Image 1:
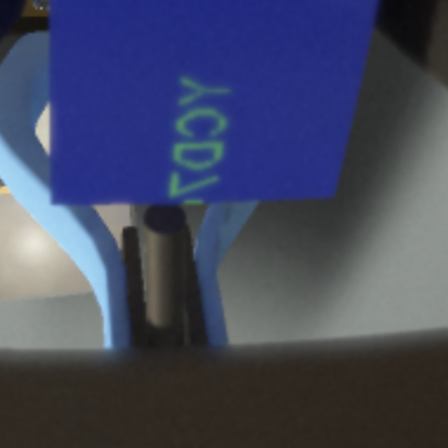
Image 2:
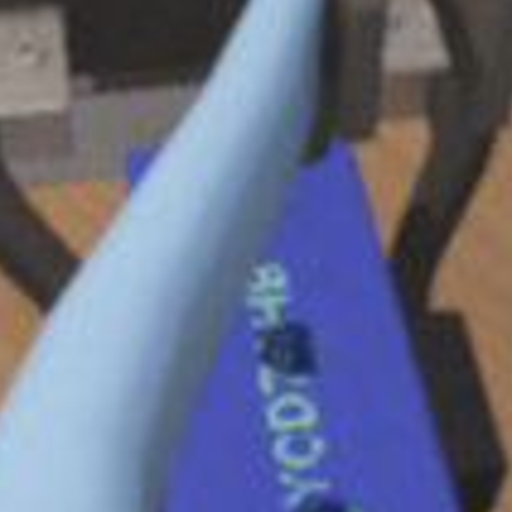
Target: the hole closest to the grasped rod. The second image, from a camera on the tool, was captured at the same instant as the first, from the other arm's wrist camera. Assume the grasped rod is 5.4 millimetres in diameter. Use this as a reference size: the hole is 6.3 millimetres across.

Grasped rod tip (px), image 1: (164, 217)
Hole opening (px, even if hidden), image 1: (179, 30)
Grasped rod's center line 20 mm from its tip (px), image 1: (165, 303)
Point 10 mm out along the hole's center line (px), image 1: (173, 99)
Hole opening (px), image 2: (293, 345)
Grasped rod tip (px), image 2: (300, 140)
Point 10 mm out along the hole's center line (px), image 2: (296, 284)
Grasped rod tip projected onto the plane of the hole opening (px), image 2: (291, 332)
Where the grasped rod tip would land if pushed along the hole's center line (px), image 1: (181, 38)
